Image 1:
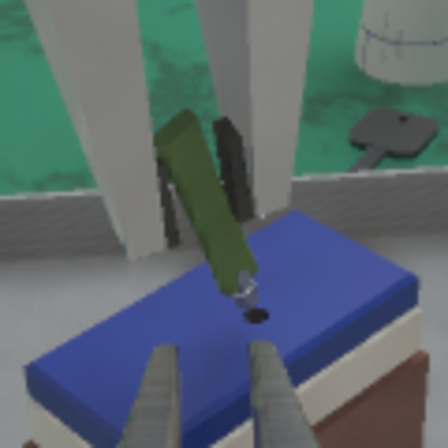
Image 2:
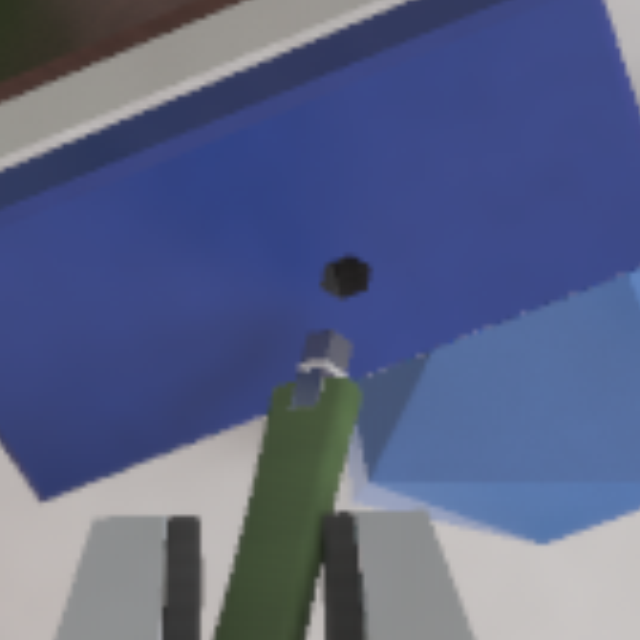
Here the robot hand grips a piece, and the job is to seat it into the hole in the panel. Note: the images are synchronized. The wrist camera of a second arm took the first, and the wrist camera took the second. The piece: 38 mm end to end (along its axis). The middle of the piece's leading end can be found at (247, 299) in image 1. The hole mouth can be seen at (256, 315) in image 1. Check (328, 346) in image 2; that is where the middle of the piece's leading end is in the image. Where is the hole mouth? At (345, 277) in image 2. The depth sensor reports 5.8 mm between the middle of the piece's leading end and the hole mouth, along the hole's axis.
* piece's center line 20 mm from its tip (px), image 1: (212, 217)
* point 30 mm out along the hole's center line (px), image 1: (250, 154)
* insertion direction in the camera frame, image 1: [0.04, 0.79, 0.61]
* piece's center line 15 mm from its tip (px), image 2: (295, 486)
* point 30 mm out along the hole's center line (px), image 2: (411, 523)
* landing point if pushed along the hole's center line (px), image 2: (318, 304)
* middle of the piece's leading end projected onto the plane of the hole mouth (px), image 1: (248, 328)
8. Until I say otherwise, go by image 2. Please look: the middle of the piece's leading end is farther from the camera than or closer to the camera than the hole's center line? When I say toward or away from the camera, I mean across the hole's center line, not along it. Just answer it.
farther
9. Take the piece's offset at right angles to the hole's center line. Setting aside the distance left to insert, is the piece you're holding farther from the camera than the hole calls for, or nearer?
Farther
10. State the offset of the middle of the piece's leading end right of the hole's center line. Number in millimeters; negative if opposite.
-2.8
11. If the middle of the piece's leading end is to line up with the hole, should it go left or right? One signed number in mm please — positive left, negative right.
-2.8
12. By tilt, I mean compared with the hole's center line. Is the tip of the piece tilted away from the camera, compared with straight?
No
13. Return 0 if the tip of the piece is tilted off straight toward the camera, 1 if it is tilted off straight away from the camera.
0
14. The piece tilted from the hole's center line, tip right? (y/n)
yes
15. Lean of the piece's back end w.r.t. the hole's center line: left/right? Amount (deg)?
19° left
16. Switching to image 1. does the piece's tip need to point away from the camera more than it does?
no
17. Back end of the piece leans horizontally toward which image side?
Left
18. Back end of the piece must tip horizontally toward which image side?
Right
